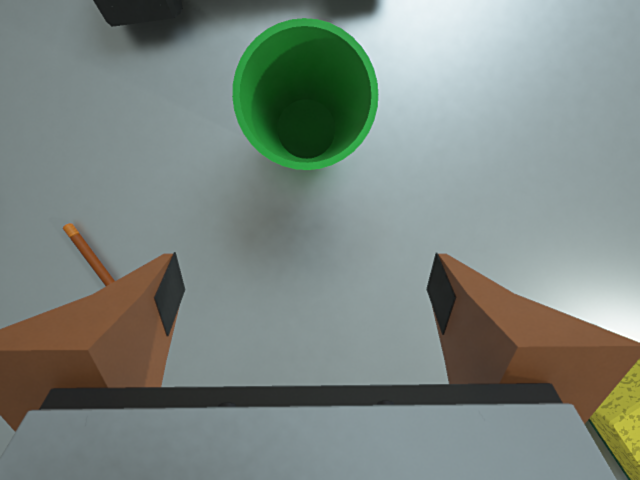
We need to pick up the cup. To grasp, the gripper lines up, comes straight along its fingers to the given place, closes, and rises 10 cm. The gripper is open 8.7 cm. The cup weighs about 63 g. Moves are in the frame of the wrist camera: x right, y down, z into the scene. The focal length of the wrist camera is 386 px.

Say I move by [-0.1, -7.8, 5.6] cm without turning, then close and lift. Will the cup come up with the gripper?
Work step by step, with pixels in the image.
Open fingertips: [221, 102] and [397, 105]
Their height above the table: 9.6 cm
Way in: clear.
The fingers overlap it by 1.1 cm from their tips.
Width at the pads: 6.9 cm
Once gripped, the pads press on it head-on.
Weight: about 63 g
Center of mass: [306, 117]
The pads can hold that.
Answer: Yes.
